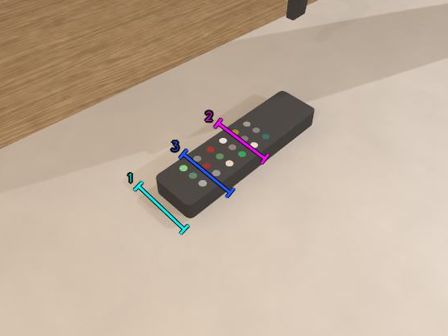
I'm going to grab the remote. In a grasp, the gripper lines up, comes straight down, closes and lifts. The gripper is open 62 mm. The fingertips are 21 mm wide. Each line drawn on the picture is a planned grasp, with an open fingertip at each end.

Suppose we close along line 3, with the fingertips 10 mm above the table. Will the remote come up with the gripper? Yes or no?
Yes
